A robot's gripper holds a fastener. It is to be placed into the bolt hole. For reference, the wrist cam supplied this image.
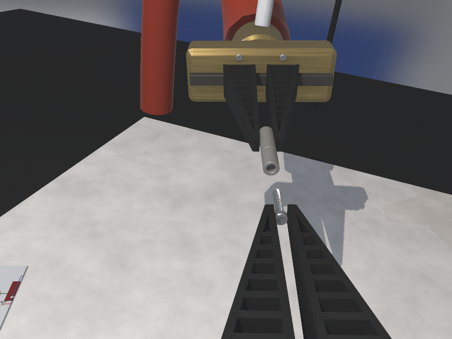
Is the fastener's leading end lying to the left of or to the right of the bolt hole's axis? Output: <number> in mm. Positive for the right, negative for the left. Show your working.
Tip at (276, 191), bolt hole at (271, 169)
Gap along the axis ≈ 18.2 mm
Pushed straight in, it lands at (273, 171)
Its miss has a component of 1.8 px to the right
Scale that way ≈ 1.93 px/mm
Offset = 1.8 / 1.93 = 0.9 mm
So: 0.9

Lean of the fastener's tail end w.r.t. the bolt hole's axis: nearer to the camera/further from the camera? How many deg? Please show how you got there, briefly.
Tip at (276, 191)
20 mm back along its center line: (280, 215)
If it were straight, that would be at (280, 218)
The difference has a component of 3.3 px nearer to the camera
At about 1.74 px/mm, that's 3.3 / 1.74 = 1.9 mm
Its tail end leans asin(1.9 / 20) = 5° that way, so its tip points further from the camera
So: Nearer, 5°

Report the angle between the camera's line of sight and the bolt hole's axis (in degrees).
33°
